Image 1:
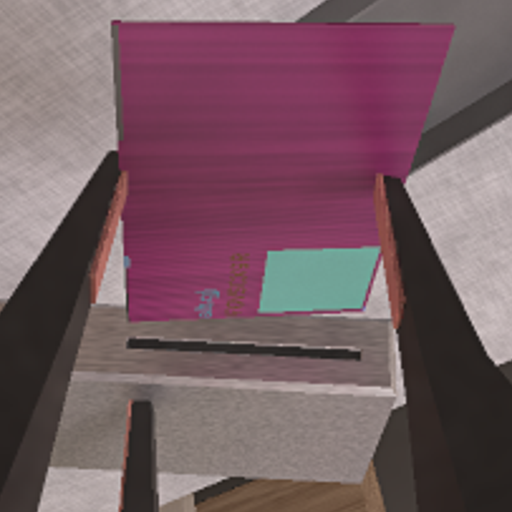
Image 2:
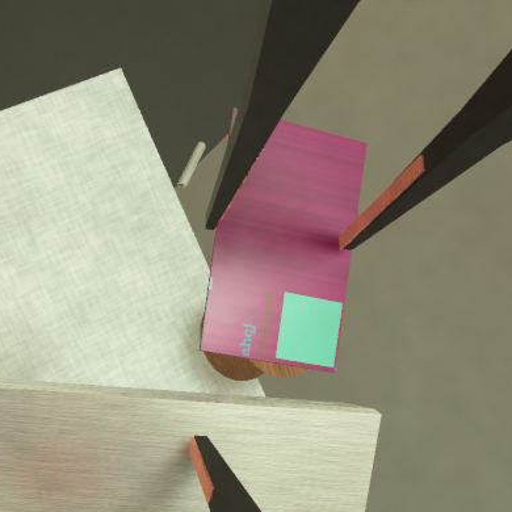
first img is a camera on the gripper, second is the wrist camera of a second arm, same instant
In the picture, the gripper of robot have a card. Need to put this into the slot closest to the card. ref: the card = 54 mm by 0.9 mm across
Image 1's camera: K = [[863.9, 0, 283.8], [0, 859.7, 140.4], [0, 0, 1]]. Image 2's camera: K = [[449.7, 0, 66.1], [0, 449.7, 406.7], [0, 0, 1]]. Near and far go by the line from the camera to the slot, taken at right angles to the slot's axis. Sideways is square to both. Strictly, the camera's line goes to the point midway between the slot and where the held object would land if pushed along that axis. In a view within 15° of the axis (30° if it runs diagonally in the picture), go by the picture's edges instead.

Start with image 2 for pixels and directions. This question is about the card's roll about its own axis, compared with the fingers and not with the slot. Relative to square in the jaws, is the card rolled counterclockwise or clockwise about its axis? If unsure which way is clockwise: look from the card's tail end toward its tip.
counterclockwise
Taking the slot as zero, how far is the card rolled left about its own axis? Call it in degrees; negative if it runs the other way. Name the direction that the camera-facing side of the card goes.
-8
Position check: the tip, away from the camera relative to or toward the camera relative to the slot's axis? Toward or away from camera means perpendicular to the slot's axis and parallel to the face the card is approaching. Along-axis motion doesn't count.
away
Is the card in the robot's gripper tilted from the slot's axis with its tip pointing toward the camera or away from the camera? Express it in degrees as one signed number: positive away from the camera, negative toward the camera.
-8
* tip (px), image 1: (247, 315)
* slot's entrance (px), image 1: (244, 348)
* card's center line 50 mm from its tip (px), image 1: (267, 173)
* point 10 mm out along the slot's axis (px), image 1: (244, 331)
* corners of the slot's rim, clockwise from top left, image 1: (128, 337), (360, 349), (360, 359), (126, 347)
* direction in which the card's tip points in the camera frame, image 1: [-0.10, 0.68, 0.73]
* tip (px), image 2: (268, 362)
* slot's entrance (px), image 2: (264, 399)
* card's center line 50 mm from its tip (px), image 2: (287, 225)
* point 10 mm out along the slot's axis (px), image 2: (268, 371)
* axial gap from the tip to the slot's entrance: 13 mm
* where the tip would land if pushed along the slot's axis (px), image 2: (263, 398)
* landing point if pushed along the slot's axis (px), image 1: (248, 338)
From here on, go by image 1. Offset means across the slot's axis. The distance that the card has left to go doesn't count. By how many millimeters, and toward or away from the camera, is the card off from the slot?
2 mm away from the camera.
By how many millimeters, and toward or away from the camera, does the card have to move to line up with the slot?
2 mm toward the camera.
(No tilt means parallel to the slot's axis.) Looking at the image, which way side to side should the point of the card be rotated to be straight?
Right
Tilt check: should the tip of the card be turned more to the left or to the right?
right
